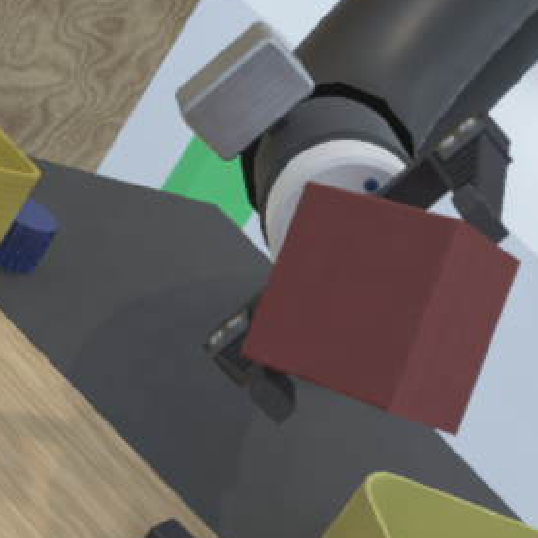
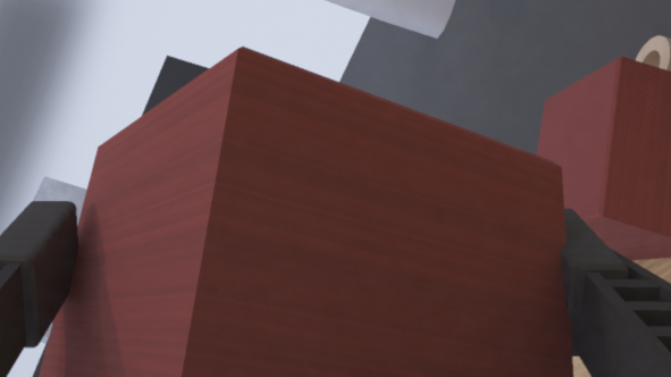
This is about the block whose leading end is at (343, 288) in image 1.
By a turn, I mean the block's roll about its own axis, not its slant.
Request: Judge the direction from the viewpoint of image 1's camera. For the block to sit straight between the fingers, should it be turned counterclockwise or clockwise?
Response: clockwise
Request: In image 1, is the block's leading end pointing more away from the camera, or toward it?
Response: toward
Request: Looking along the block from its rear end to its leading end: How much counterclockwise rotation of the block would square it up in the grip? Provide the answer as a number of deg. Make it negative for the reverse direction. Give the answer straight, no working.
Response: 32
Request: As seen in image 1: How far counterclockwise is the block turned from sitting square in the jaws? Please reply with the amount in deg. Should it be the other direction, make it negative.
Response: 32
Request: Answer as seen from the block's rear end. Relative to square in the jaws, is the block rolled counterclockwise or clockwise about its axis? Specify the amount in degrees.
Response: clockwise, 32 degrees
